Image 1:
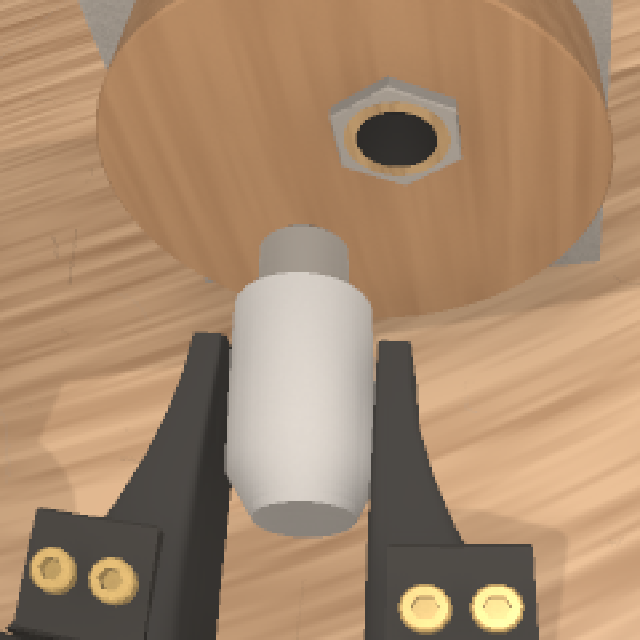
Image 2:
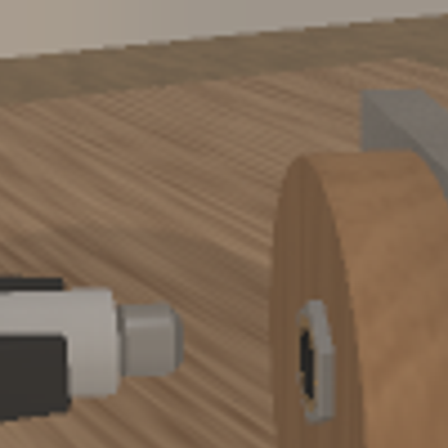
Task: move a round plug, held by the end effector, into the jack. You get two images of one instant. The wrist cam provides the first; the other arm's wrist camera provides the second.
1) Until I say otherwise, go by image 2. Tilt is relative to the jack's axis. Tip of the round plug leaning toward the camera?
No
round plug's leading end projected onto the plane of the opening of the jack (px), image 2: (293, 331)
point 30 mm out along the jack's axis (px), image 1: (393, 276)
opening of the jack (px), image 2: (307, 363)
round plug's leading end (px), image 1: (304, 243)
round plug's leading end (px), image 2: (179, 338)
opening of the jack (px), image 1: (396, 140)
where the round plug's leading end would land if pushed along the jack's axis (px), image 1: (316, 141)
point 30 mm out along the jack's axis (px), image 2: (154, 373)
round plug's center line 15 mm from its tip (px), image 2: (106, 342)
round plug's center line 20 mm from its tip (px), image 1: (302, 345)
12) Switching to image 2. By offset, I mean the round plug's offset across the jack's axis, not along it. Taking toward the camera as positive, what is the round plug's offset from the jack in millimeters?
-13.3 mm
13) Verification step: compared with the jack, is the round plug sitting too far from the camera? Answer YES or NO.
YES
